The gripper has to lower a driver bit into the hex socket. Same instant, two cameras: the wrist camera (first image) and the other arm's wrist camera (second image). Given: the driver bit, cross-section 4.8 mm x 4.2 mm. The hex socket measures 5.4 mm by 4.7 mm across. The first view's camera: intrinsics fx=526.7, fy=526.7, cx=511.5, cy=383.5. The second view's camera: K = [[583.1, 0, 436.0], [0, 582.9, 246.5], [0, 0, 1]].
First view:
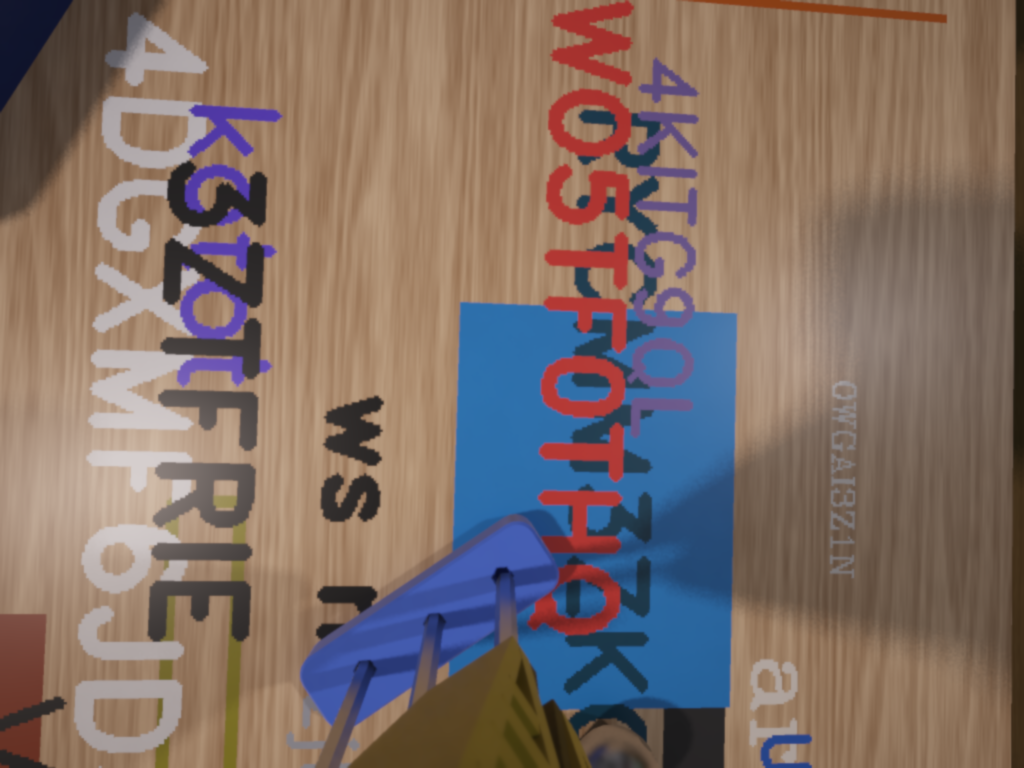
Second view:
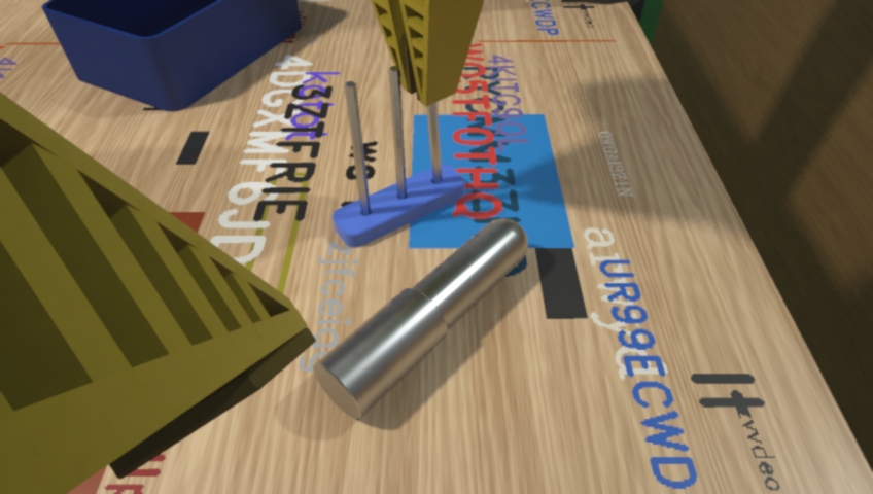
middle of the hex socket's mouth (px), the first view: (502, 576)
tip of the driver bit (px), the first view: (505, 580)
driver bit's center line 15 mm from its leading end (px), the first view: (505, 604)
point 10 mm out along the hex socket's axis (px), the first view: (504, 590)
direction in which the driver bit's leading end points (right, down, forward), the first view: [-0.02, 0.00, 1.00]
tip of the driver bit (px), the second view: (437, 181)
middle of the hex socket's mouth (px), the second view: (436, 180)
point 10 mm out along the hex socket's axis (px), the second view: (436, 165)
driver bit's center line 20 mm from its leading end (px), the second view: (435, 150)
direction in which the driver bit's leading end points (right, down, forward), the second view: [0.06, 0.67, 0.74]
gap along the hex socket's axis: 0.03 cm
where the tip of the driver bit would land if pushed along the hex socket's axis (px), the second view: (437, 181)
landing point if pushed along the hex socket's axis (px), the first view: (505, 580)
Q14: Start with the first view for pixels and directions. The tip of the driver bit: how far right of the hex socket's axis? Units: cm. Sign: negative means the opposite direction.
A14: +0.05
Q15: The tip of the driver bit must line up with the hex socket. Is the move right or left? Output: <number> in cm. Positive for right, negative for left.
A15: -0.05
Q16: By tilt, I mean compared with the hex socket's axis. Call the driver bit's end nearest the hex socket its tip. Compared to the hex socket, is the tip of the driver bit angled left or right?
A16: Right.
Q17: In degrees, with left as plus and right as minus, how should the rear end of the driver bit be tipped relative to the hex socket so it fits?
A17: -3.4°
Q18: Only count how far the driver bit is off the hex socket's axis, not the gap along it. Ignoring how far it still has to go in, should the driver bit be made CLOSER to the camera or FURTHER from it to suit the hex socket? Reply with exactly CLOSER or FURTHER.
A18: CLOSER
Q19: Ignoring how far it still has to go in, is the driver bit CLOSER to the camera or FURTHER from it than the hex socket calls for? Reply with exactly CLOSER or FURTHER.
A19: FURTHER
